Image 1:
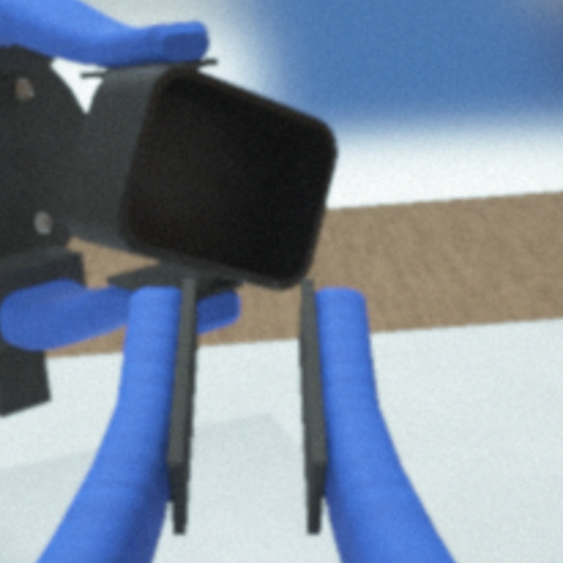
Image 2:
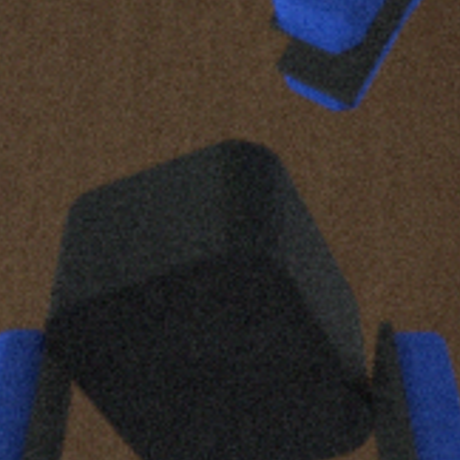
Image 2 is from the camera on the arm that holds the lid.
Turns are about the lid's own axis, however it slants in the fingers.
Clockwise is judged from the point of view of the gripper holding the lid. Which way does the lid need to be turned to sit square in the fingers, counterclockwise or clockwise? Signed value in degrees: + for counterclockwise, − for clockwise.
-25.4

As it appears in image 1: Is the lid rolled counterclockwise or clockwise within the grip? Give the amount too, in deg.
Clockwise, 25.4°

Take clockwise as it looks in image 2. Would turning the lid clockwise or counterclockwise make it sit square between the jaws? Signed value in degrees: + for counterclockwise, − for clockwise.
-25.4

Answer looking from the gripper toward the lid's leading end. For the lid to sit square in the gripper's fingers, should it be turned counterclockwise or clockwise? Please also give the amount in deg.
Clockwise, 25.4°
